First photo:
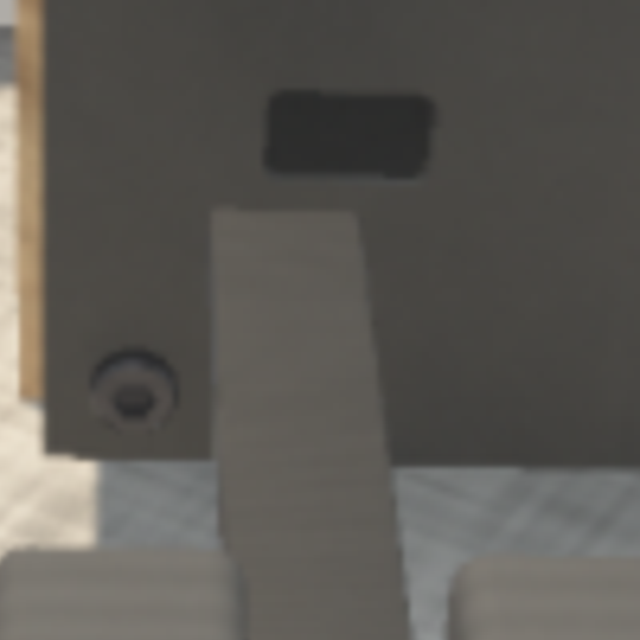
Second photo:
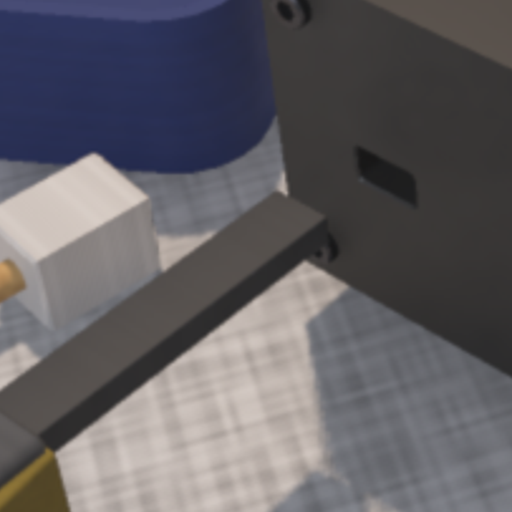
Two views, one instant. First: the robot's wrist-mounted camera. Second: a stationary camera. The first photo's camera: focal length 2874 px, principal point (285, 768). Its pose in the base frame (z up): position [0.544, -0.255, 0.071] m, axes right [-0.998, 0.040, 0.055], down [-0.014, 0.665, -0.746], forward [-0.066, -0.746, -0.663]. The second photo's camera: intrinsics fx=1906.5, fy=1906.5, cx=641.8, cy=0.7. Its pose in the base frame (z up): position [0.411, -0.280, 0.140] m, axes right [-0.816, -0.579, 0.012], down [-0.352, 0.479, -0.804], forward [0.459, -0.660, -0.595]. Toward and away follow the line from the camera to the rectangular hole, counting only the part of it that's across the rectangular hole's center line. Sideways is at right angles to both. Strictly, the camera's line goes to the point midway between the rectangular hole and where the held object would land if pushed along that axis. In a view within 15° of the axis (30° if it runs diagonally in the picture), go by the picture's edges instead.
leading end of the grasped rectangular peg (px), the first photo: (283, 241)
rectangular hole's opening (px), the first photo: (349, 138)
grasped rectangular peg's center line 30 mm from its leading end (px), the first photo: (310, 563)
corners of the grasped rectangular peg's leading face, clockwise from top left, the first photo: (210, 205), (359, 209), (354, 276), (207, 272)
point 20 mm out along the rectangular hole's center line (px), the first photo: (371, 335)
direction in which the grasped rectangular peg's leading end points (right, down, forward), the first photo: [-0.04, -0.63, 0.77]
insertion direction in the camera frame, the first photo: [-0.04, -0.67, 0.75]
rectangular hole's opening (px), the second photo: (385, 177)
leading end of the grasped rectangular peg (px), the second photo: (304, 215)
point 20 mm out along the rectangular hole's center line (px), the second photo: (263, 276)
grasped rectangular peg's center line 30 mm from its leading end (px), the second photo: (101, 365)
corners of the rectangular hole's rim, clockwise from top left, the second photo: (354, 145), (413, 176), (416, 209), (357, 178)
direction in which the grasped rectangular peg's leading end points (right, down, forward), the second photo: [0.58, -0.45, 0.68]
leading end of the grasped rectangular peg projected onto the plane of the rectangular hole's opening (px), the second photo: (360, 170)
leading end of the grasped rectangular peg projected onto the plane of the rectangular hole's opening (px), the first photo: (276, 152)
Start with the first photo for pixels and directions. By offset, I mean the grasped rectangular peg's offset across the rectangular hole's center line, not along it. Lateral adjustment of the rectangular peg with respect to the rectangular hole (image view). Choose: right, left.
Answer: Right
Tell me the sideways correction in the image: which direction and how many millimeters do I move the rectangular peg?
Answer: Right, 4.1 mm
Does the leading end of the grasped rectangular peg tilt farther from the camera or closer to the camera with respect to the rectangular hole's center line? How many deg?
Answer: farther, 2 degrees
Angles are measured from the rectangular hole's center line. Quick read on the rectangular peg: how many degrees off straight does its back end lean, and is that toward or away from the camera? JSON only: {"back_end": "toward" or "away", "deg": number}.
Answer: {"back_end": "toward", "deg": 2}
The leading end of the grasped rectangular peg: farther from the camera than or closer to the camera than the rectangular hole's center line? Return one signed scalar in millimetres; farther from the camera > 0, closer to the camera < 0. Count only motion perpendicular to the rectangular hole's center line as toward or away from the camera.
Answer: 0.4
